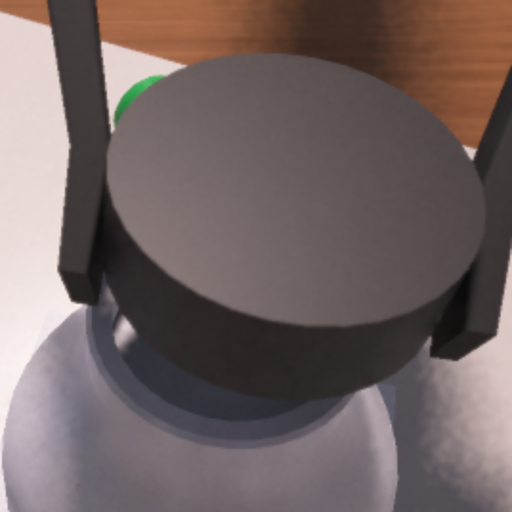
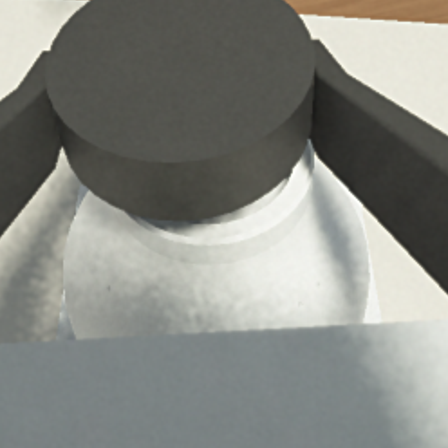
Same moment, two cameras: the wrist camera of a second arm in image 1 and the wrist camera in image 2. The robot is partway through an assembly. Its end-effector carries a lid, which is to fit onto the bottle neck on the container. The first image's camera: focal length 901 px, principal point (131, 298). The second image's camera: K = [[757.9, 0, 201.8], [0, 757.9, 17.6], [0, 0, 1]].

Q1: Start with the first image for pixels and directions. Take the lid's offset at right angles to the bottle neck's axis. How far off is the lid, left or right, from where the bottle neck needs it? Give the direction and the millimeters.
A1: 4.6 mm right

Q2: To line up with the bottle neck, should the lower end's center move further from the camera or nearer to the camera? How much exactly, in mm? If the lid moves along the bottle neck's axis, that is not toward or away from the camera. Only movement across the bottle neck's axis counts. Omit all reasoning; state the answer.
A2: 2.8 mm nearer

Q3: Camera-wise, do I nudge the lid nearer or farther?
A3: nearer

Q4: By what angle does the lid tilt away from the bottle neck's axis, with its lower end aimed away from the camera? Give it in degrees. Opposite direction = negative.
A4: -0.3
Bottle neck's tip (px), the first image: (227, 318)
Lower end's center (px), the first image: (271, 254)
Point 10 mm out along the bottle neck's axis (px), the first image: (235, 284)
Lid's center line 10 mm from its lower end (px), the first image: (283, 213)
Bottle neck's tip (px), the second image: (209, 150)
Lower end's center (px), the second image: (185, 114)
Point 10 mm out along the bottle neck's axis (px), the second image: (207, 123)
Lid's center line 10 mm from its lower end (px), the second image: (182, 83)
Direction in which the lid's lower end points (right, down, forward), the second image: [0.05, 0.75, 0.66]
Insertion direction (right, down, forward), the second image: [0.04, 0.75, 0.66]
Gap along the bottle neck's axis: 16.3 mm
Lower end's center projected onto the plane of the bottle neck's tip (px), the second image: (189, 159)
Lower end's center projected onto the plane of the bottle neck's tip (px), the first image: (256, 312)

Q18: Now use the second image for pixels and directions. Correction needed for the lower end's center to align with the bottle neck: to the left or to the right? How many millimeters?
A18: 4.9 mm right
